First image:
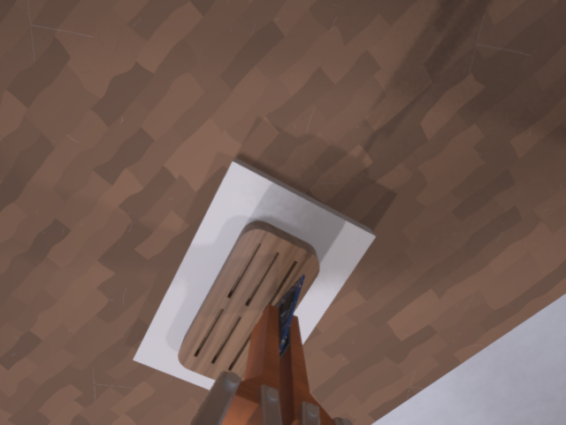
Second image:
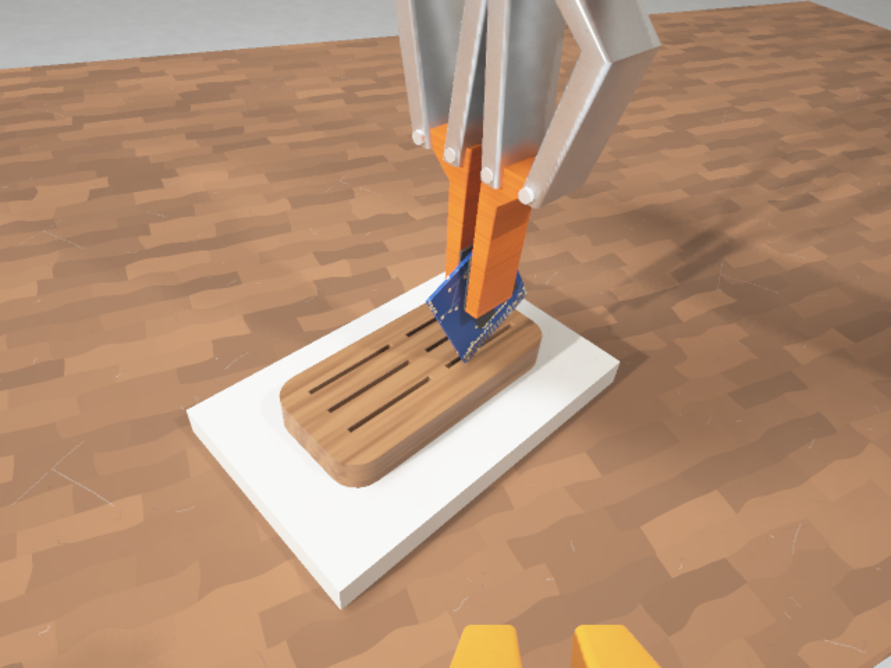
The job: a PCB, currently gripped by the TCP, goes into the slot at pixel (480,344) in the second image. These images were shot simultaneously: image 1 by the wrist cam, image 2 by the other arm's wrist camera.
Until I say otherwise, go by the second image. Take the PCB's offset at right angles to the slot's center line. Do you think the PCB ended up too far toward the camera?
No
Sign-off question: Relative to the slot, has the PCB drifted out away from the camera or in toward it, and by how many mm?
Out away from the camera, 2 mm
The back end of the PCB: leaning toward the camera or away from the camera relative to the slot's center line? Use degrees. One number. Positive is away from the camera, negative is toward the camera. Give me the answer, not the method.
-18
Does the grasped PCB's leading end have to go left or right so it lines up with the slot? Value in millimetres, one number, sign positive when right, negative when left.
-5
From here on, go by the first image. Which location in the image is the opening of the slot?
[279, 288]
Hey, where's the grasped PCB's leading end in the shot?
[288, 292]
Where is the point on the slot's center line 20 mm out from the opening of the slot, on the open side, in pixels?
[280, 307]
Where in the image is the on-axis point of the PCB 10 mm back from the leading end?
[283, 306]
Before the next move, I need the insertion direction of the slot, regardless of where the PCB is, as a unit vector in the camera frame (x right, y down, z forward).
[-0.02, -0.32, 0.95]
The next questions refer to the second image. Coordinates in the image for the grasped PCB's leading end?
[495, 327]
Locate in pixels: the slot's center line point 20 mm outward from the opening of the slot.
[486, 307]
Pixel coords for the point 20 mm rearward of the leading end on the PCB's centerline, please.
[482, 300]
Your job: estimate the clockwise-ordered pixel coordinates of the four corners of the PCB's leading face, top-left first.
[524, 293], [527, 294], [466, 364], [463, 362]
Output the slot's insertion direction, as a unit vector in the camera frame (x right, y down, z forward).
[-0.07, 0.73, 0.68]
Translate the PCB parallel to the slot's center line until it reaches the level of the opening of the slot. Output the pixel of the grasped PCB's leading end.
[493, 343]
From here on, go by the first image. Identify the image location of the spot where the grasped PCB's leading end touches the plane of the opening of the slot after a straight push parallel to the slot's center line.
[287, 284]
